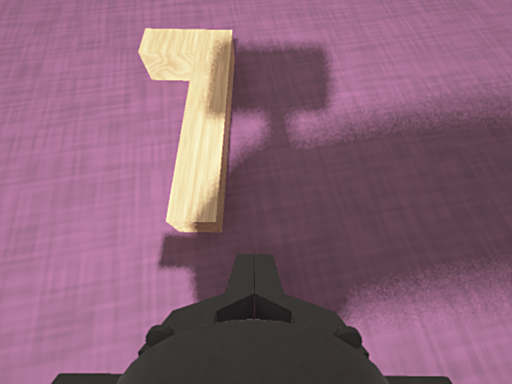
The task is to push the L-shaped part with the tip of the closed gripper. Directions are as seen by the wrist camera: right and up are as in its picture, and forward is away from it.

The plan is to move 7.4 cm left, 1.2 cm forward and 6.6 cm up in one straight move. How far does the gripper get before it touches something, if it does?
About 1.8 cm
